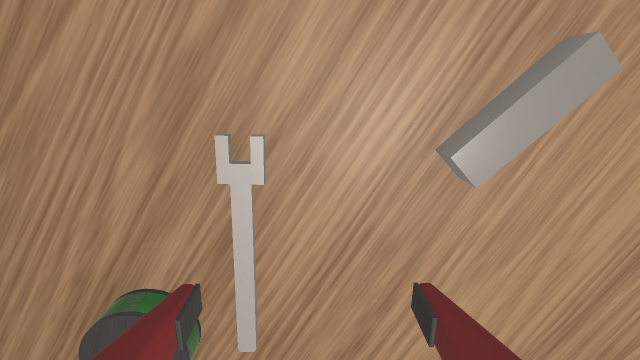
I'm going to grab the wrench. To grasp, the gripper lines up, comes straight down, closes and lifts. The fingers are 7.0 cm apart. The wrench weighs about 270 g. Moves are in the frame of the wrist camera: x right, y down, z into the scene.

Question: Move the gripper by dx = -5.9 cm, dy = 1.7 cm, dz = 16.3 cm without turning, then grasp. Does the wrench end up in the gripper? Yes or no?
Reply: Yes

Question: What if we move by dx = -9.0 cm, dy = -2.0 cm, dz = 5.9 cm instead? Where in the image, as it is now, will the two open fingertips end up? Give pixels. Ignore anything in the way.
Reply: [65, 216] and [205, 217]

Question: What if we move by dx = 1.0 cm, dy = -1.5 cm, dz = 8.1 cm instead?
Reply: [269, 220] and [390, 220]

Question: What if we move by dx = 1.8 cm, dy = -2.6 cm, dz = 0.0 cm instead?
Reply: [256, 216] and [466, 216]

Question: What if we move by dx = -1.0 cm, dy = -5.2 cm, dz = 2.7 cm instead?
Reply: [201, 145] and [371, 146]
